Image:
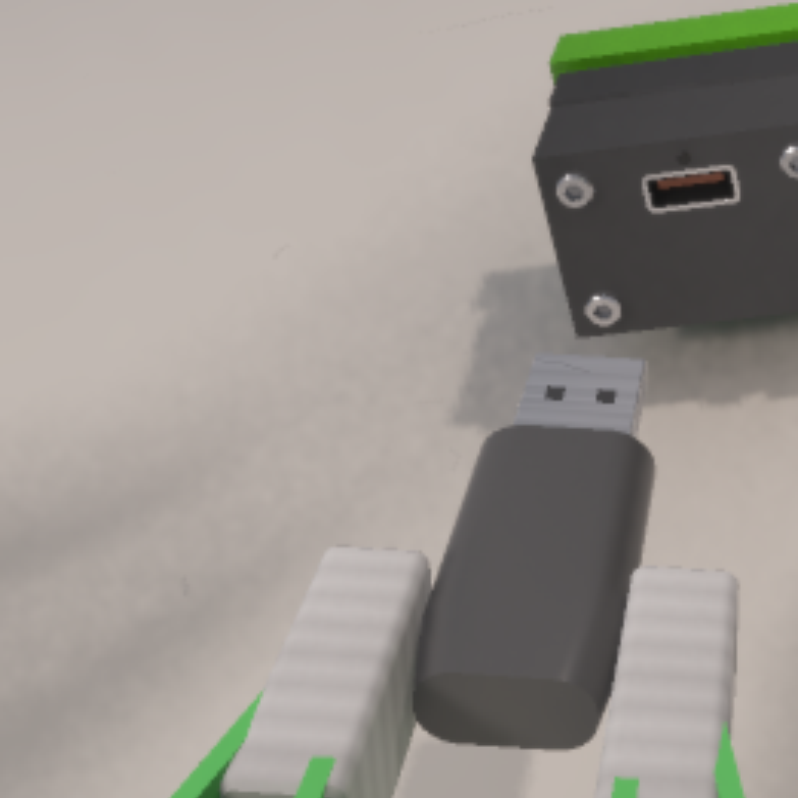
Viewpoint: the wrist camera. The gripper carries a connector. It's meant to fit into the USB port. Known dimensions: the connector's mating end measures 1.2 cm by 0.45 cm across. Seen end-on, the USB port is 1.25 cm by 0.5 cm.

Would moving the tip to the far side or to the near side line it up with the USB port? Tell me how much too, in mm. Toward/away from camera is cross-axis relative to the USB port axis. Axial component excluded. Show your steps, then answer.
Tip at (591, 371), USB port at (691, 188)
Gap along the axis ≈ 45.1 mm
Pushed straight in, it lands at (642, 141)
Its miss has a component of 38.2 px to the near side
Scale that way ≈ 5.97 px/mm
Offset = 38.2 / 5.97 = 6.4 mm
Final answer: far side, 6.4 mm

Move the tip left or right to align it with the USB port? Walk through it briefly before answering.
Tip at (591, 371), USB port at (691, 188)
Gap along the axis ≈ 45.1 mm
Pushed straight in, it lands at (642, 141)
Its miss has a component of 56.1 px left
Scale that way ≈ 6.88 px/mm
Offset = 56.1 / 6.88 = 8.2 mm
Final answer: right

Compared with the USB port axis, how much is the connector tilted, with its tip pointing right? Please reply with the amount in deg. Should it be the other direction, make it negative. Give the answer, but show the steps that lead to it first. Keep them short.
Tip at (591, 371)
30 mm back along its center line: (524, 635)
If it were straight, that would be at (532, 633)
The difference has a component of 7.2 px left
At about 11.92 px/mm, that's 7.2 / 11.92 = 0.6 mm
Its tail end leans asin(0.6 / 30) = 1° that way, so its tip points right
Final answer: +1

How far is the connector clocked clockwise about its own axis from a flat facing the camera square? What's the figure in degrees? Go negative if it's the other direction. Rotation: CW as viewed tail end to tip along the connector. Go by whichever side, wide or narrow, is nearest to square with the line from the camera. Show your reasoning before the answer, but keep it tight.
Across its tip, its midline runs from (536, 368) to (646, 374)
Square to the camera, that would run from (537, 358) to (645, 383)
So it's rolled about 12° counterclockwise
Final answer: -12

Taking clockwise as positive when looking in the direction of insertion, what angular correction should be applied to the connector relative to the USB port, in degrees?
-11°

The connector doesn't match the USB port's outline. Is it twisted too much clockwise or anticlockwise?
clockwise
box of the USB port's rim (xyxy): [646, 169, 735, 208]
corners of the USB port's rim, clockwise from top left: (646, 179), (730, 169), (735, 198), (652, 208)
